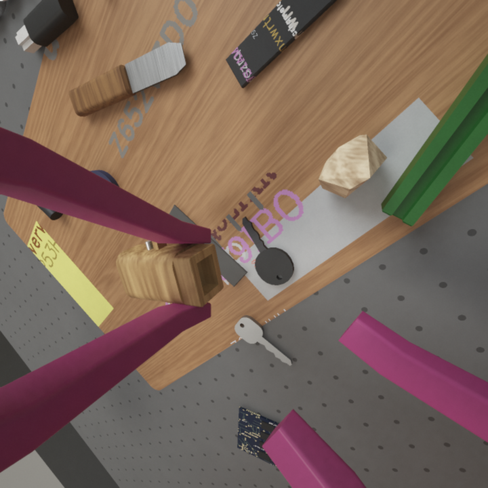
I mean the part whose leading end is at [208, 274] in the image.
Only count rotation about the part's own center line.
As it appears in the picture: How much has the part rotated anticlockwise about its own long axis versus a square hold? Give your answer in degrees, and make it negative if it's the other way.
20.3
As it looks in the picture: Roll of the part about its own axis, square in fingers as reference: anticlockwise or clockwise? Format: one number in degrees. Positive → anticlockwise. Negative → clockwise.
20.3
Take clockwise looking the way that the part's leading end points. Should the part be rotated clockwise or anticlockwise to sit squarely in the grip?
Anticlockwise
